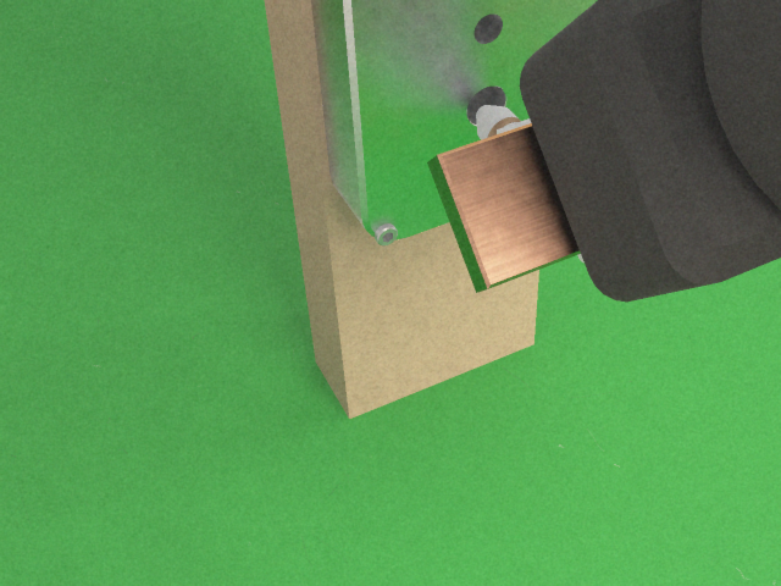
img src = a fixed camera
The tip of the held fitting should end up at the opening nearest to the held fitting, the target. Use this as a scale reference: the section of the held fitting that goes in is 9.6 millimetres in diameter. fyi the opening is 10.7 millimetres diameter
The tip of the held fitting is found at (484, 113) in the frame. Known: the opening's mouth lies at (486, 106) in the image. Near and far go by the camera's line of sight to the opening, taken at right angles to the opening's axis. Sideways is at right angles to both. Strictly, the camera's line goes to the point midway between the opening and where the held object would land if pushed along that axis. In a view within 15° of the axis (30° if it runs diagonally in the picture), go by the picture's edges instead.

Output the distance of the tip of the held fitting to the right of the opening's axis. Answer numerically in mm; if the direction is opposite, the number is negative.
-2
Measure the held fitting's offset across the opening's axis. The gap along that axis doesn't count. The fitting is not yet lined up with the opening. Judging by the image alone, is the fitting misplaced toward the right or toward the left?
Toward the left
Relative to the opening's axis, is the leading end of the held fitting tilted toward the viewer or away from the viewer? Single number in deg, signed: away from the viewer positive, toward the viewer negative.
0
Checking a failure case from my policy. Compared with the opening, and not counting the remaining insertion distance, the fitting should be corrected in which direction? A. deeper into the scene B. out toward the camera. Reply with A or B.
A
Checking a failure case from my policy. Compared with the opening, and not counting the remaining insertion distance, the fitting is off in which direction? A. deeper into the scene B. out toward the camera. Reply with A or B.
B
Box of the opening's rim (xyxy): [467, 86, 506, 125]
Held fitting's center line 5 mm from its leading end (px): (494, 123)
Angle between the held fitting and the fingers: 48 deg
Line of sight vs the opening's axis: 45 deg
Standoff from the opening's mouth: 3 mm
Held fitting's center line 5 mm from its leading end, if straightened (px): (494, 123)
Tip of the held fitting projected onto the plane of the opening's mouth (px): (478, 106)
